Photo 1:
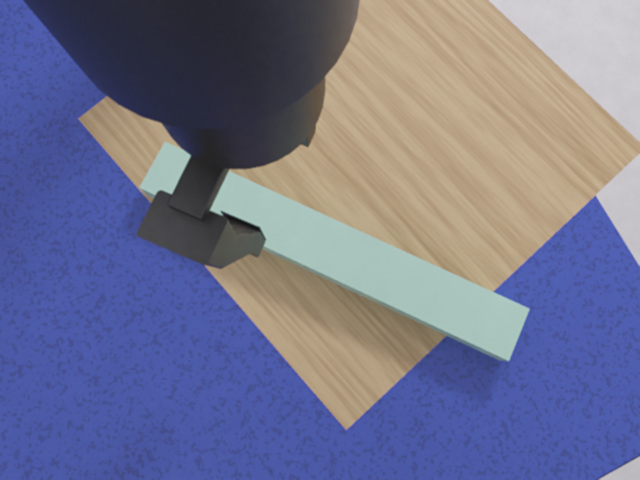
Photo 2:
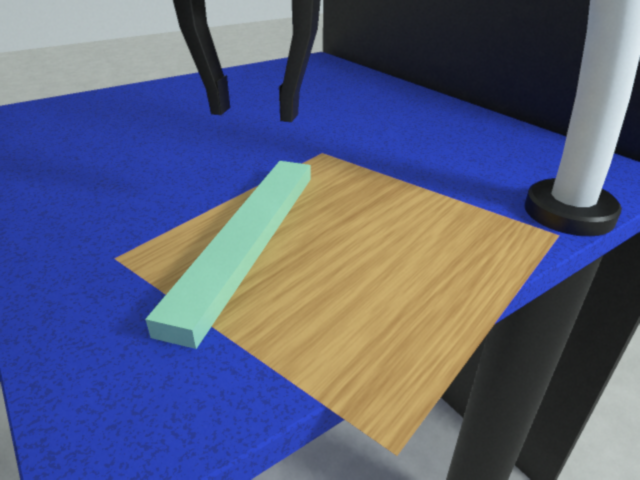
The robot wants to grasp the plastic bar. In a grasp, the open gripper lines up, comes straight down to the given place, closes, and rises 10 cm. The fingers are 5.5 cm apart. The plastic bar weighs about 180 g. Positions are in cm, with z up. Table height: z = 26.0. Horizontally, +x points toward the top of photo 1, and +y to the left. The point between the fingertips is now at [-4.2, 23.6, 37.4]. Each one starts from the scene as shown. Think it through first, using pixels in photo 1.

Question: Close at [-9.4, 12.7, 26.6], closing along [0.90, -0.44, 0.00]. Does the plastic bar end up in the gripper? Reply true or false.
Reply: Open fingertips: [422, 337] and [454, 266]
Their height above the table: 0.6 cm
Way in: clear.
The fingers overlap it by 1.4 cm from their tips.
Width at the pads: 3.7 cm
Once gripped, the pads press on it head-on.
Weight: about 180 g
Center of mass: [329, 249], 8.5 cm horizontally from the middle of where it's gripped
The pads can hold that.
Answer: true

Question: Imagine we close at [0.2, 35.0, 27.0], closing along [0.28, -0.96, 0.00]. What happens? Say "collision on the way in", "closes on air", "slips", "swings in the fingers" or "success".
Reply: Open fingertips: [89, 179] and [163, 158]
Their height above the table: 1.0 cm
Way in: a finger hits the plastic bar at [159, 151].
Answer: collision on the way in
